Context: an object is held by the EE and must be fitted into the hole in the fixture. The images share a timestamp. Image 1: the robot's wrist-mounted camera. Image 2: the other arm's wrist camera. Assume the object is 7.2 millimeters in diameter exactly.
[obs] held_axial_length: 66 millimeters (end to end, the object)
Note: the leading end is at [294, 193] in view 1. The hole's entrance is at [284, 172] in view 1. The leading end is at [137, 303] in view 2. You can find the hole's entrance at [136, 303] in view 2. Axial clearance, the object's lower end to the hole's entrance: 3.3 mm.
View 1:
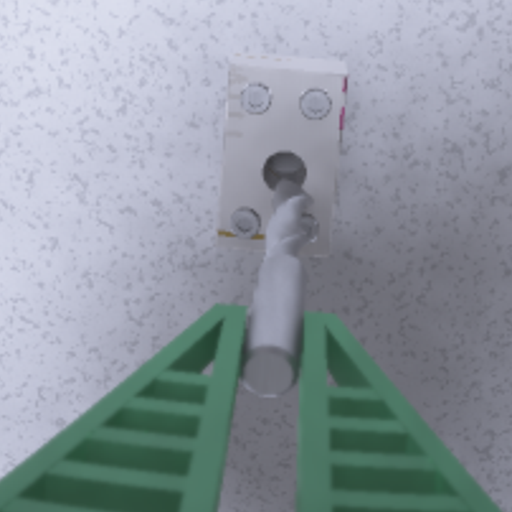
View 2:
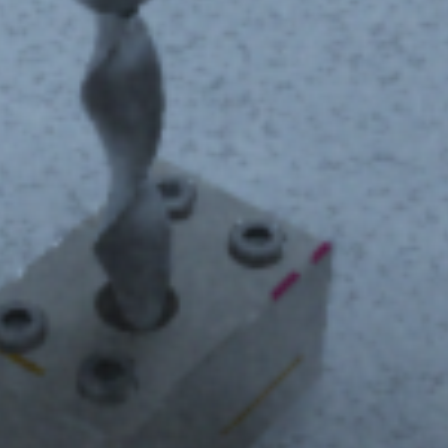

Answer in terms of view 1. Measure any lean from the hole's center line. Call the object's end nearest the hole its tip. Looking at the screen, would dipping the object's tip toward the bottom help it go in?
Yes

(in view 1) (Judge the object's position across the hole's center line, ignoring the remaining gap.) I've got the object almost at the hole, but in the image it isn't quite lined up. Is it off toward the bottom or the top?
bottom

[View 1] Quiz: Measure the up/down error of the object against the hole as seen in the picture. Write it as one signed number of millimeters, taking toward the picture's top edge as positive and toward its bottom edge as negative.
-3 mm

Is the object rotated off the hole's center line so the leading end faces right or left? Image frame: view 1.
Right
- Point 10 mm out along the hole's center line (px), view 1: [283, 186]
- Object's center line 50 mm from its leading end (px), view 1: [276, 316]
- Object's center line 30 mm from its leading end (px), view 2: [119, 51]
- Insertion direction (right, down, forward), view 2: [-0.06, 0.75, 0.66]
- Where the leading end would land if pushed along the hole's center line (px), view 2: [136, 329]
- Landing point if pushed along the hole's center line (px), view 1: [294, 188]
